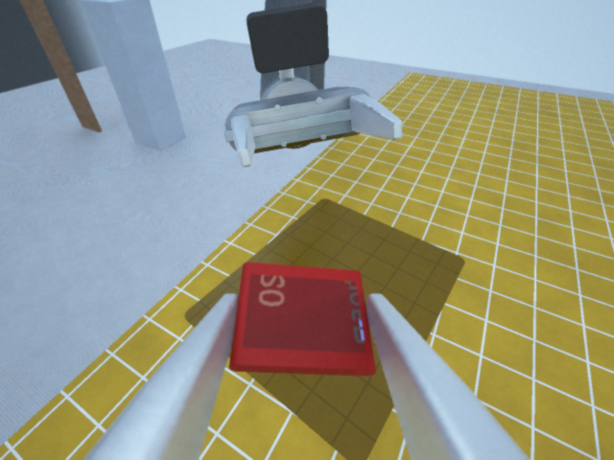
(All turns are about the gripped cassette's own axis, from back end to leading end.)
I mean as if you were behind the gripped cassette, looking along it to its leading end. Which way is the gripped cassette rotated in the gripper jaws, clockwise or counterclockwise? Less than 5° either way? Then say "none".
clockwise
